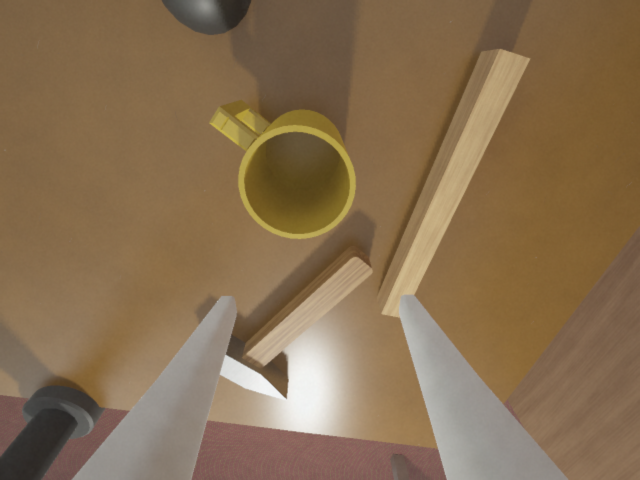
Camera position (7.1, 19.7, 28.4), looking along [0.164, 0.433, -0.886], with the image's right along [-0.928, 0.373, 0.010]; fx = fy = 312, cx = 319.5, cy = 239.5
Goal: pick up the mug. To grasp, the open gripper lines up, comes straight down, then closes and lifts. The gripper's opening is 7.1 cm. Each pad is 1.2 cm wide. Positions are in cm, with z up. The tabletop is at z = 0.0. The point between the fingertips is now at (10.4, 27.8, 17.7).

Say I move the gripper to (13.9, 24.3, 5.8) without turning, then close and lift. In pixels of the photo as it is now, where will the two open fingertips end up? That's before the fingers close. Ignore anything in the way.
(207, 180) and (303, 180)

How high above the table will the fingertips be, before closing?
5.8 cm

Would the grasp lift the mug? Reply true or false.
true

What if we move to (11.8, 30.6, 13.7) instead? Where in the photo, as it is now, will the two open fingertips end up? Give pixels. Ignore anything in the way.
(253, 304) and (372, 303)

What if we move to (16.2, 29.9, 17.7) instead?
(151, 372) and (295, 370)
